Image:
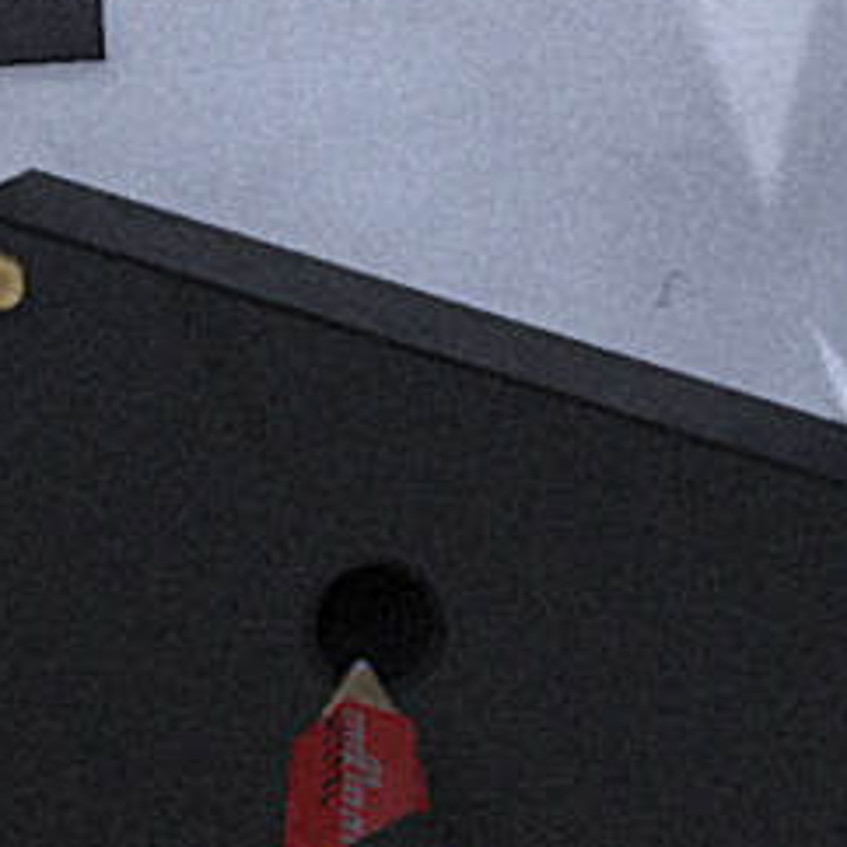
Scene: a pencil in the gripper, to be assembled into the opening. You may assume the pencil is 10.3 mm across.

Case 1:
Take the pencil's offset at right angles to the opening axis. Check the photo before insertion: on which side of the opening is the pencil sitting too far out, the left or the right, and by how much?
The left, 1 mm

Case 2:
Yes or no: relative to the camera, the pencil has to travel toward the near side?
Yes

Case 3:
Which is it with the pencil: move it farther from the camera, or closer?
Move it closer to the camera, 1 mm.

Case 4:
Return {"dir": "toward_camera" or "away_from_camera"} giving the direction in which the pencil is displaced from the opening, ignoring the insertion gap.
{"dir": "away_from_camera"}

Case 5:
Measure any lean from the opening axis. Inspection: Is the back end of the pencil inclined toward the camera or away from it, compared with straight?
The back end is inclined 2° away from the camera.

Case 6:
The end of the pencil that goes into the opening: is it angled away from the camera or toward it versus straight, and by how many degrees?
Toward the camera, 2°
